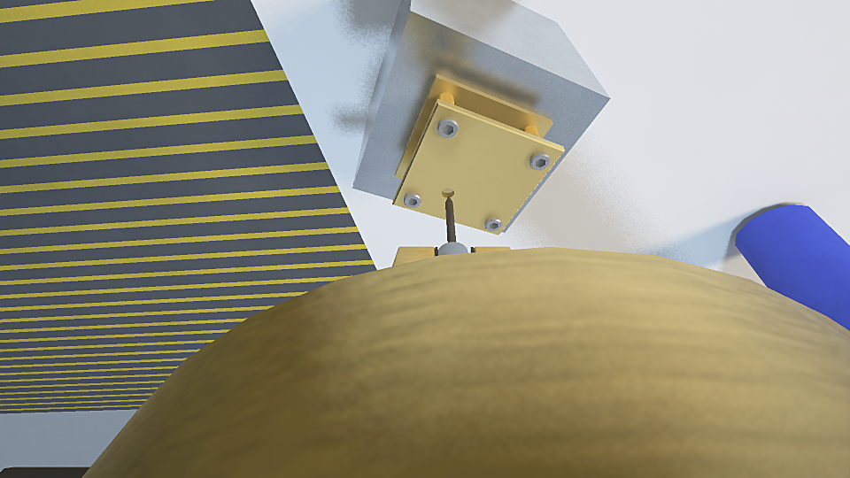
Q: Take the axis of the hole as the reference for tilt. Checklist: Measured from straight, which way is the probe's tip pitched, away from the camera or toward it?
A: The tip is pitched 5° away from the camera.
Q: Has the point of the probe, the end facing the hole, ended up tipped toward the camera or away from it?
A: Away from it
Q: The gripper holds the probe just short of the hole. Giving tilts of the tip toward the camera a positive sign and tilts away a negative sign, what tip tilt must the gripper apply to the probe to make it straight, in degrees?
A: +5°
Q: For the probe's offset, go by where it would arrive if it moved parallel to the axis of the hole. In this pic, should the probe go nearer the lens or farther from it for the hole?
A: Farther
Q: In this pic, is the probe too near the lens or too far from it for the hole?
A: Too near
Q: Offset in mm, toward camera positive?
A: 8 mm
